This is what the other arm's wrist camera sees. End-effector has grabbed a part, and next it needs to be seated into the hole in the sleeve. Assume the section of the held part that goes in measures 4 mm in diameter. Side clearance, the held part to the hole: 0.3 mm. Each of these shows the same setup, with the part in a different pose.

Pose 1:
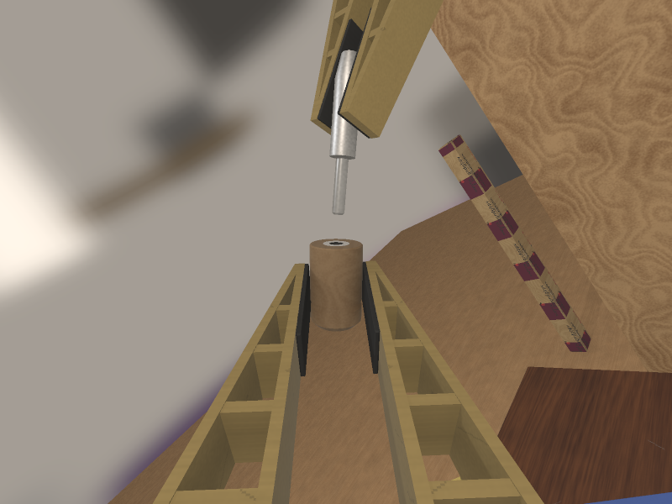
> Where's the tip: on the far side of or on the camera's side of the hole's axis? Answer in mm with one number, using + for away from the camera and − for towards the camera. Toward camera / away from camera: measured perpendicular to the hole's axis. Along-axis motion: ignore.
1

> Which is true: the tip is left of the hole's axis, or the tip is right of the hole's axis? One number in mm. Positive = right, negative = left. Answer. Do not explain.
1

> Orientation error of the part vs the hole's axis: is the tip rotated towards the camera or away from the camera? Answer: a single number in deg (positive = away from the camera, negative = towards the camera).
-5

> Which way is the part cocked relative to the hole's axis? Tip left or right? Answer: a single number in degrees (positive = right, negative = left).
-4
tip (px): [338, 214]
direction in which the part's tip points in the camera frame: [-0.08, 0.99, 0.14]

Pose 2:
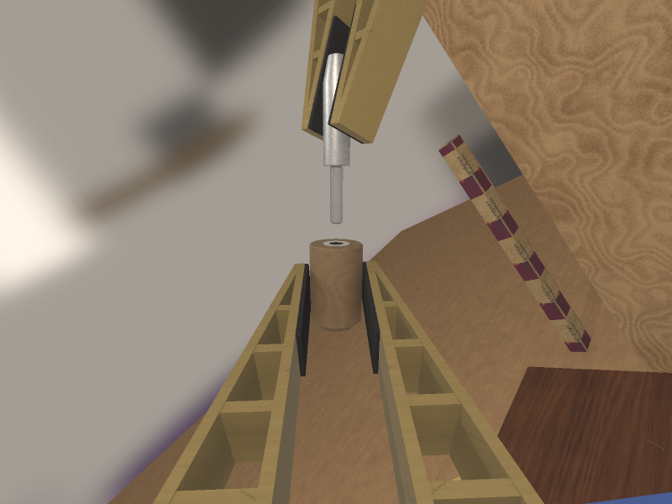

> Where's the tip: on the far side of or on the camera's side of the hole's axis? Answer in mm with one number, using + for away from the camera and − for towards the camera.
0

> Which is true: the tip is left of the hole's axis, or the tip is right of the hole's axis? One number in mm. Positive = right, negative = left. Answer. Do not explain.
0

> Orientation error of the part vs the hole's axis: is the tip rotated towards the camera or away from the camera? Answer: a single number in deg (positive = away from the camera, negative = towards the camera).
0

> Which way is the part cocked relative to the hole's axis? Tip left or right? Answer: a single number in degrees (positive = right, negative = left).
0
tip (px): [336, 223]
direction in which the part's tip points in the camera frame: [0.00, 0.97, 0.23]

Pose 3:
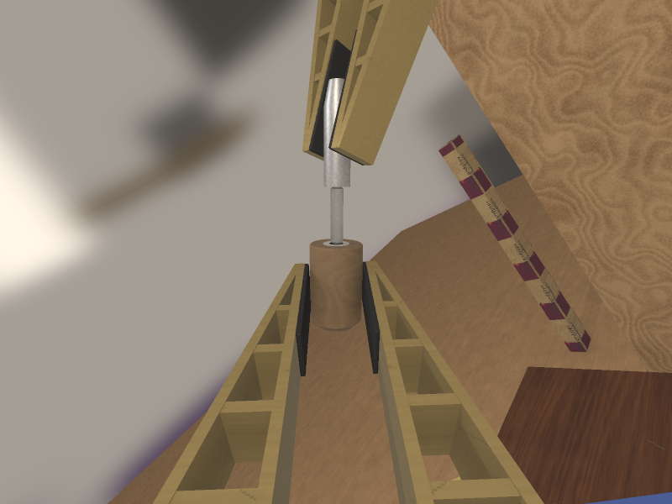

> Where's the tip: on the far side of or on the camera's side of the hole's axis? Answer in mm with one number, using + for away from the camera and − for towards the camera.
0

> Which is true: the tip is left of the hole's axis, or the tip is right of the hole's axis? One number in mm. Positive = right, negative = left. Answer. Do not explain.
0

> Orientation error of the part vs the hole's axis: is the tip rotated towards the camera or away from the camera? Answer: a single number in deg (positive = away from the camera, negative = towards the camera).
0

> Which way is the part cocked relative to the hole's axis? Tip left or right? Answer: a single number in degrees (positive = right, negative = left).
0
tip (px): [336, 243]
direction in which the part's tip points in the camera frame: [-0.01, 0.97, 0.22]
